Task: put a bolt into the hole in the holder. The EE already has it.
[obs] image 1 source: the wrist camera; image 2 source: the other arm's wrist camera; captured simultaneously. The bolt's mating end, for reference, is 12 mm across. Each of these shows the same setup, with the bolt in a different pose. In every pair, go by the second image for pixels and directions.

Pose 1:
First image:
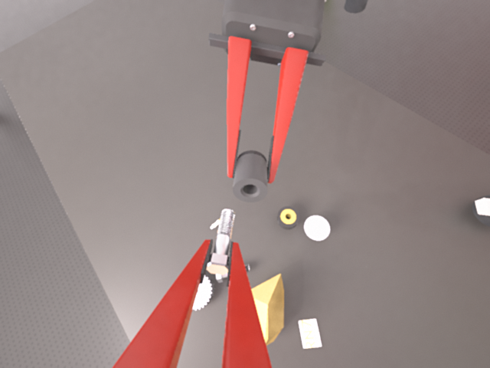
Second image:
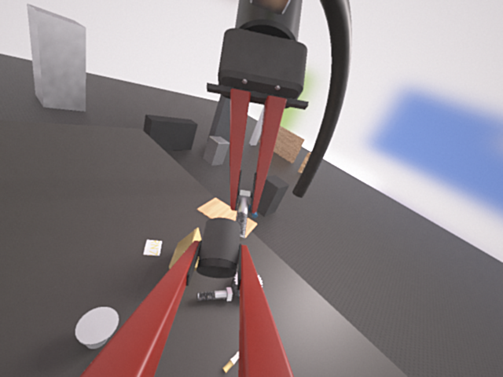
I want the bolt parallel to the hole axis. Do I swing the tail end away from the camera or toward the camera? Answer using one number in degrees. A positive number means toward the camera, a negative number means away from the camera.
1
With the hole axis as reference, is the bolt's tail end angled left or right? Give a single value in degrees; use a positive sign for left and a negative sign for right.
-3
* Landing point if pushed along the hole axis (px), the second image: [238, 242]

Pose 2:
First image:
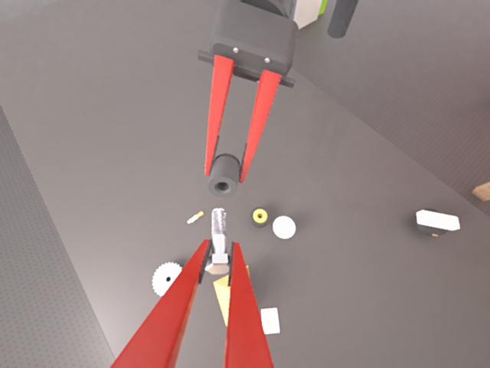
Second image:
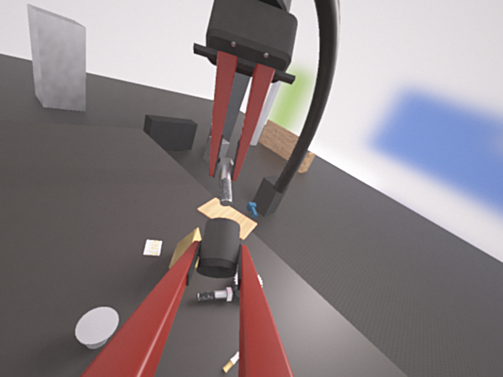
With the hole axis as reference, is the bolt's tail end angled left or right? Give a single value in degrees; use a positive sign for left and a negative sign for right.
9
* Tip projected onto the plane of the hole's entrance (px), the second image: [222, 228]
